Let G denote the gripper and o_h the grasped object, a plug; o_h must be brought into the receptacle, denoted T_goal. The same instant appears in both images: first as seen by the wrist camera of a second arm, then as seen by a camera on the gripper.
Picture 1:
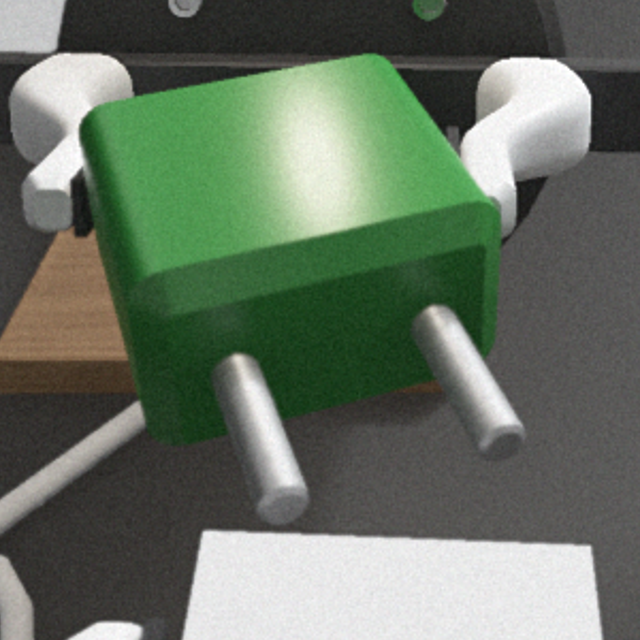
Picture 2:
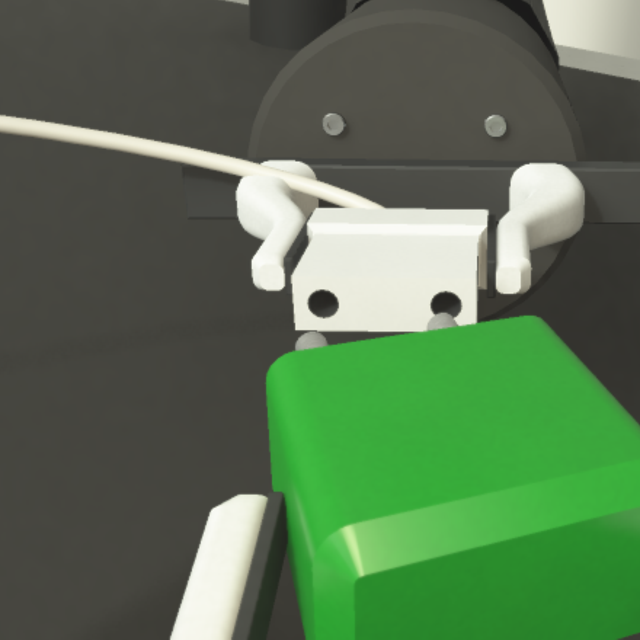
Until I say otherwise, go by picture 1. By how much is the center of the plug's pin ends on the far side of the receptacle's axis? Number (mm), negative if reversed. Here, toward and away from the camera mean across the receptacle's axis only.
-0.1

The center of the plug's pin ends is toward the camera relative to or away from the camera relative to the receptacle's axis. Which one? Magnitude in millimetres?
Toward, 0.1 mm

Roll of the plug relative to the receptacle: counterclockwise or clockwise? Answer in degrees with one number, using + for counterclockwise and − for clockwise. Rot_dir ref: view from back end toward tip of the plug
-1

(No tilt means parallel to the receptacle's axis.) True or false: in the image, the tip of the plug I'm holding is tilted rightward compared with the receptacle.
True

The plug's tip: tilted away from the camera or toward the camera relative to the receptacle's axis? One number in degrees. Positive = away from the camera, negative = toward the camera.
-2

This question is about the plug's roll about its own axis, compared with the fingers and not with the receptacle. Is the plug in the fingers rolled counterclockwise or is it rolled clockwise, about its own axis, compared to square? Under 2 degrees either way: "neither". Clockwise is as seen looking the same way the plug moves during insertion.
neither
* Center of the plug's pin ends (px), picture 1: [397, 477]
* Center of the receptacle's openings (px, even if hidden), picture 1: [395, 577]
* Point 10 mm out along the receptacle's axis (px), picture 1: [398, 473]
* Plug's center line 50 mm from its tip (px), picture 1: [244, 155]
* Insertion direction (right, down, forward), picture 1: [-0.04, 0.58, -0.81]
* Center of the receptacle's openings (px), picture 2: [384, 304]
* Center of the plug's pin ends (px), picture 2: [376, 334]
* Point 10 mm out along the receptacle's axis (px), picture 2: [375, 335]
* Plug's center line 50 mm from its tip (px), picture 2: [510, 590]
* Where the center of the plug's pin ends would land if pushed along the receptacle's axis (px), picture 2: [385, 304]
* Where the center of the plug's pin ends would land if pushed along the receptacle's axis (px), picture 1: [394, 577]
